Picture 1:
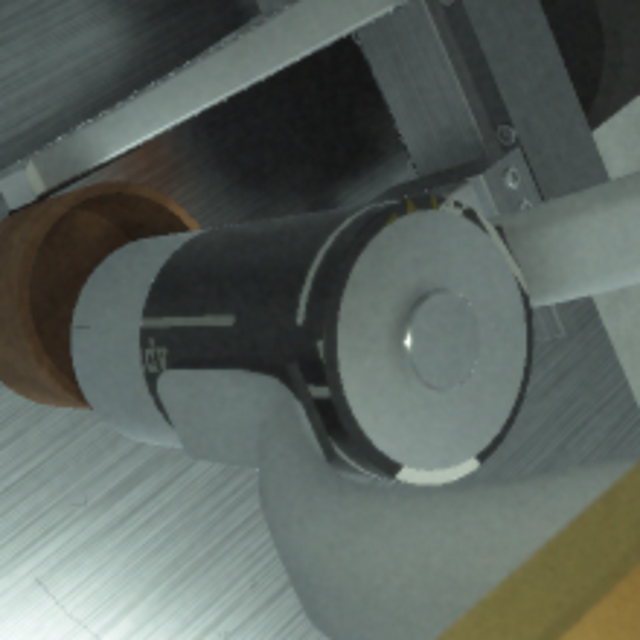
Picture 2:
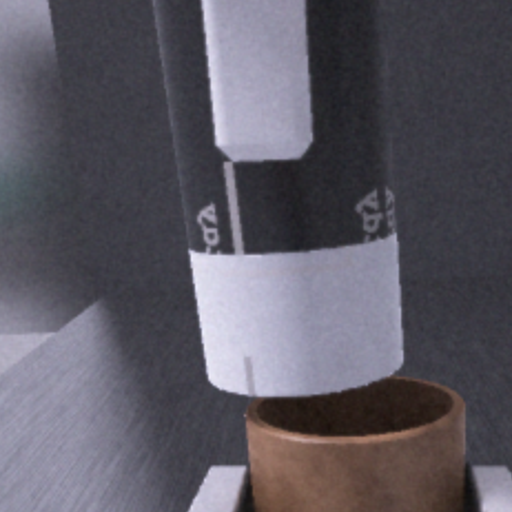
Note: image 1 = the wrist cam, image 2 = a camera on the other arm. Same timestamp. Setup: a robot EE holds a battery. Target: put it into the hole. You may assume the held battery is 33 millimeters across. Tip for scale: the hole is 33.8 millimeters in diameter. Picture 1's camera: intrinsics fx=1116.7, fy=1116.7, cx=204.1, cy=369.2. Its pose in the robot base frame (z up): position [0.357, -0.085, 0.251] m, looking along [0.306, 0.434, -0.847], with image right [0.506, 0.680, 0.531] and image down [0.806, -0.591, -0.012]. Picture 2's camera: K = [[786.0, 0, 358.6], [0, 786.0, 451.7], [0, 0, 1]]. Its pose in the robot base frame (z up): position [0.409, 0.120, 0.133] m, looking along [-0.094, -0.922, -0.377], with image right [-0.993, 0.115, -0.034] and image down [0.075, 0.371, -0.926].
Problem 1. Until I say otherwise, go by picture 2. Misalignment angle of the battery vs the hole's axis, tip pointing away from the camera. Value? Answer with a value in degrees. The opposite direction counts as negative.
1.1

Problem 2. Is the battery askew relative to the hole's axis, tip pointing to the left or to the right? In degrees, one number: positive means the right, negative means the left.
1.8
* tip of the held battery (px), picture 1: (162, 340)
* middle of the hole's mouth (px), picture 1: (126, 296)
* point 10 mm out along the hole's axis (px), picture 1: (155, 293)
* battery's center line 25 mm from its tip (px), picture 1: (253, 340)
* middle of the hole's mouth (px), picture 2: (354, 403)
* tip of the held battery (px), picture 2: (306, 367)
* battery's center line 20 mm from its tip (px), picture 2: (294, 247)
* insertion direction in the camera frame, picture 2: [0.04, 0.93, 0.36]
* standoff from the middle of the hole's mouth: 6 mm
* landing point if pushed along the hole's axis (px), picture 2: (308, 404)
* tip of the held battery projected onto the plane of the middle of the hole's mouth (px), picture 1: (143, 341)
